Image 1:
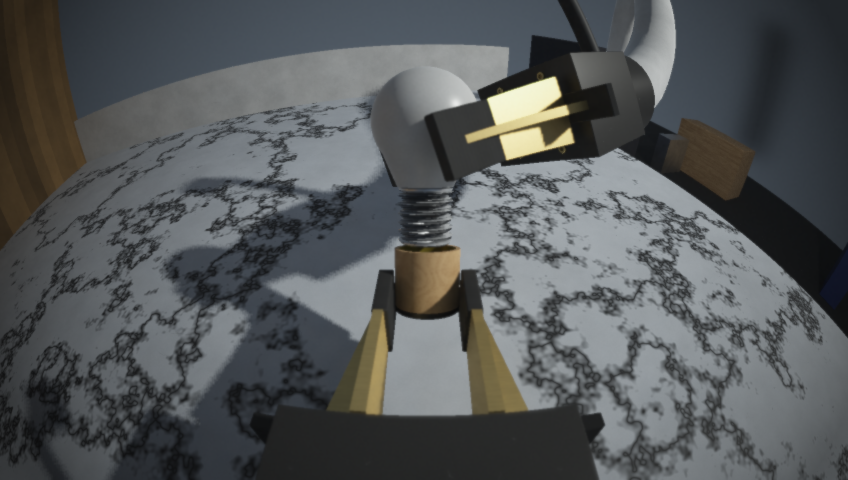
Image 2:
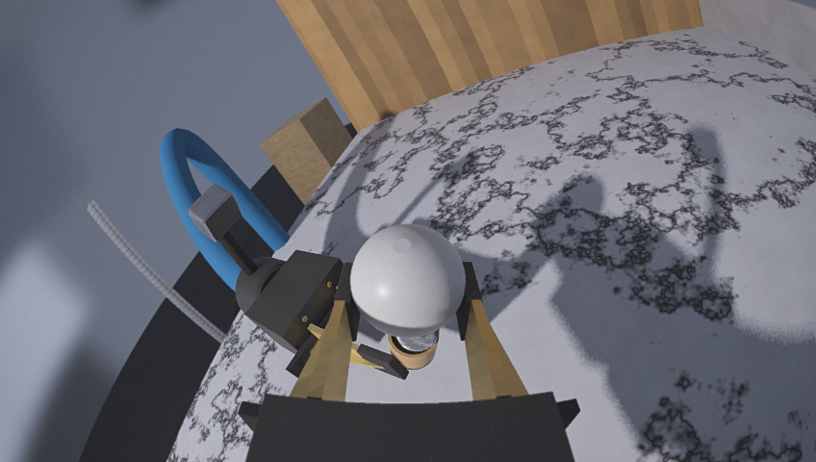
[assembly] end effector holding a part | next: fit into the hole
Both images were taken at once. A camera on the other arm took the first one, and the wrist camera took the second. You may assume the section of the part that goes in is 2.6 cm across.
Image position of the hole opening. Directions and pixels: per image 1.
(427, 247)

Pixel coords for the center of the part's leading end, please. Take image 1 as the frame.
(425, 241)

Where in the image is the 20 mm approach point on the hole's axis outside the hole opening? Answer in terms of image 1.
(427, 204)

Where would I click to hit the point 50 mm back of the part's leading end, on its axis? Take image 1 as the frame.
(425, 134)

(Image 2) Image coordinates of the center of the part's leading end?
(417, 331)

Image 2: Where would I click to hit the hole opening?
(413, 333)

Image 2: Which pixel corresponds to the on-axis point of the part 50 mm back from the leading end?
(409, 288)

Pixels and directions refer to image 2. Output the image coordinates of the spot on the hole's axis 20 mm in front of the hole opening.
(413, 320)

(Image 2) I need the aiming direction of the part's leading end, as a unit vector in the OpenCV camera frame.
[0.09, 0.67, 0.74]

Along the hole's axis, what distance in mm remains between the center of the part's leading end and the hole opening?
2.8 mm

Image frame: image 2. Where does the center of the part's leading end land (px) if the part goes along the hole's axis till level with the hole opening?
(417, 333)

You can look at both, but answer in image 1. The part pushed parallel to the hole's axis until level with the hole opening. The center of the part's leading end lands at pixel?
(425, 247)

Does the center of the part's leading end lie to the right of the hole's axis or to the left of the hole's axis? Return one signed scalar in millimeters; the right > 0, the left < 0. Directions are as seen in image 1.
-0.9

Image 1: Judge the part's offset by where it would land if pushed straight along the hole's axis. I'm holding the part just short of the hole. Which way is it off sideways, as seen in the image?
Left.

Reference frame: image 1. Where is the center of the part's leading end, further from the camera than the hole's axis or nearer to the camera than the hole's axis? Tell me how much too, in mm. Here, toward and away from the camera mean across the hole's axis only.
Further, 2.2 mm

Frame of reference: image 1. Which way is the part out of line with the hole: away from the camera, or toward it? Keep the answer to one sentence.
It is out of line away from the camera.

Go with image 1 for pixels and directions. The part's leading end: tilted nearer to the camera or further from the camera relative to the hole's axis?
Further

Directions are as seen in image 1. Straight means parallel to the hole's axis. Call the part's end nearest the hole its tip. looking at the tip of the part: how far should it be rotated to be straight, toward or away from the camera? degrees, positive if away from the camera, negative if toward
-6.1°
